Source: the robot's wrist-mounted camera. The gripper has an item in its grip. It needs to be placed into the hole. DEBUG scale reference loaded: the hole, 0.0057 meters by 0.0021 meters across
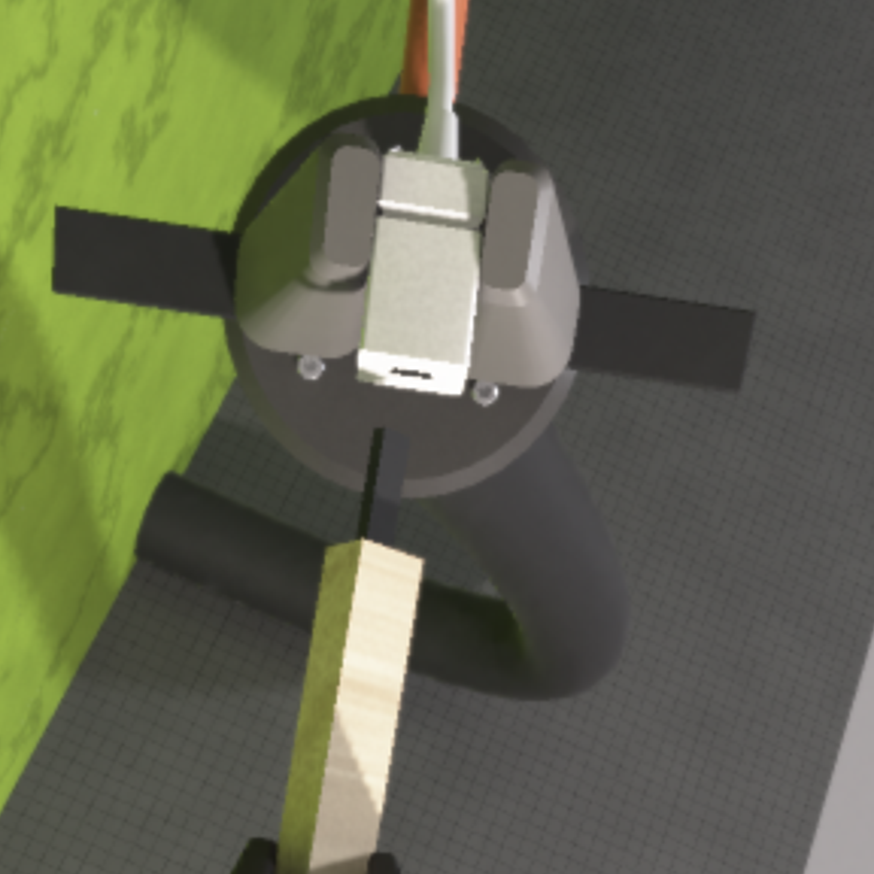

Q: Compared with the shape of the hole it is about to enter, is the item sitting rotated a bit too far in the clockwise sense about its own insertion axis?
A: Yes
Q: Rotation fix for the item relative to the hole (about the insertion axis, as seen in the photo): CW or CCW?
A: CCW
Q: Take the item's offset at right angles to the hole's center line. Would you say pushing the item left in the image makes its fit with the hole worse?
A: Yes
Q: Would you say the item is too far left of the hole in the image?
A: Yes
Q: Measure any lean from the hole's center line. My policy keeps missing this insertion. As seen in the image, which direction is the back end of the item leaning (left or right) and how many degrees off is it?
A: Left, 3 degrees
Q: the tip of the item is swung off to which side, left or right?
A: right
